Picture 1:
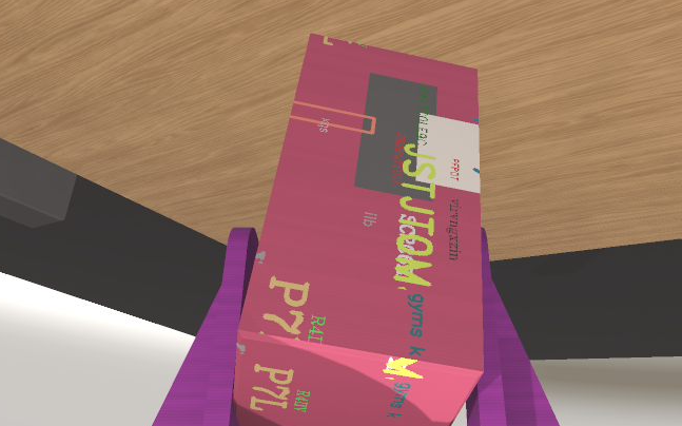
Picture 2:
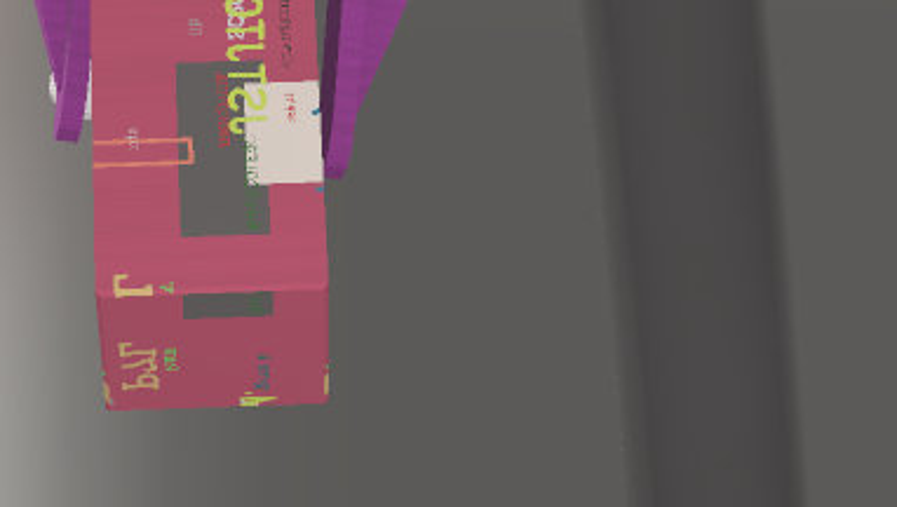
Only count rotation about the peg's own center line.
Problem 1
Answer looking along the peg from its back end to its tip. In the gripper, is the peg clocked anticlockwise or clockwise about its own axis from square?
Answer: Clockwise
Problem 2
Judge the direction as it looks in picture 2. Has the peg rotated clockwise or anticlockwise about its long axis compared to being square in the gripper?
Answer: Anticlockwise
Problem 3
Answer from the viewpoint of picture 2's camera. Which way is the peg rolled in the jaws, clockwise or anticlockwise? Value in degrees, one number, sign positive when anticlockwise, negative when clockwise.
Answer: 11
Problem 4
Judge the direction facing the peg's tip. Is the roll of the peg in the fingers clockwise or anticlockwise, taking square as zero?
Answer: Anticlockwise
